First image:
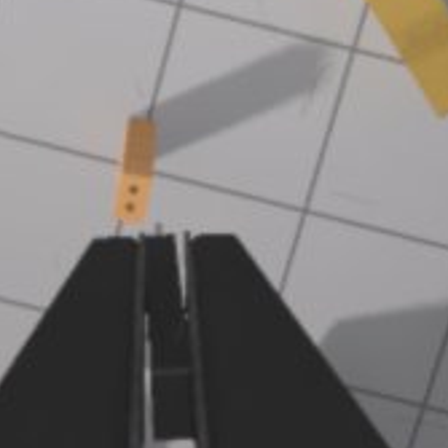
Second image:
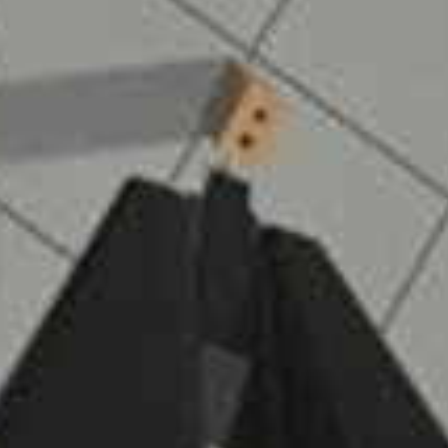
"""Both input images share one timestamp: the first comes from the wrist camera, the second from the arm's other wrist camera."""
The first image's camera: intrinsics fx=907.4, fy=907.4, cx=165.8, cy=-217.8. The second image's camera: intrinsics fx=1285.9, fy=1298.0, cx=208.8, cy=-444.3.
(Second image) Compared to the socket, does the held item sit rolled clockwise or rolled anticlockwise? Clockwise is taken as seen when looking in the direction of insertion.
anticlockwise
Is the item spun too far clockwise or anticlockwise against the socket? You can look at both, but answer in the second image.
anticlockwise
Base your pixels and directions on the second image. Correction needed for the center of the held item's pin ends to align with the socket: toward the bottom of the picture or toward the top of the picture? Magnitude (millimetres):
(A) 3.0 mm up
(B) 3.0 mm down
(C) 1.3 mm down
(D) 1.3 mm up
D
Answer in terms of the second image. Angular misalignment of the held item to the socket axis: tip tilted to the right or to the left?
right
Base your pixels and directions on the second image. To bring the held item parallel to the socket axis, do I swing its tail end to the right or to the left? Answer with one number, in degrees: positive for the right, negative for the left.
7
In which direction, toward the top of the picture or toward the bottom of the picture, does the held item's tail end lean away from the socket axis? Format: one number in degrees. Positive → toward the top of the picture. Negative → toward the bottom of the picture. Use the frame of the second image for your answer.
-8
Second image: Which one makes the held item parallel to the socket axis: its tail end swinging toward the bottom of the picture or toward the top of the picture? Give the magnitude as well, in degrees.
8° up
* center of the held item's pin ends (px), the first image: (158, 236)
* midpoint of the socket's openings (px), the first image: (132, 199)
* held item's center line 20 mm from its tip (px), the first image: (166, 329)
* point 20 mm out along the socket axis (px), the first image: (122, 301)
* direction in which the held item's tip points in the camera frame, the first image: [-0.05, 0.04, 1.00]
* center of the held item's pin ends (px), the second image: (218, 180)
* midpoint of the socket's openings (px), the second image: (252, 128)
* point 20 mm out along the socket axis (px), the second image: (286, 186)
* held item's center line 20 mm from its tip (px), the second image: (215, 298)
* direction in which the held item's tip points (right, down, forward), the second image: [0.02, 0.07, 1.00]
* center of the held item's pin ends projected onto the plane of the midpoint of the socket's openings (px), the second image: (204, 145)
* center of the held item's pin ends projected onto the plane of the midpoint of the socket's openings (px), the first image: (161, 179)
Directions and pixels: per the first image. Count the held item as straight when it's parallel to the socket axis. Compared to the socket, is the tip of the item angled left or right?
Left.
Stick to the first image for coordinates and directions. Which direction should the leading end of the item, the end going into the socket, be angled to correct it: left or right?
right
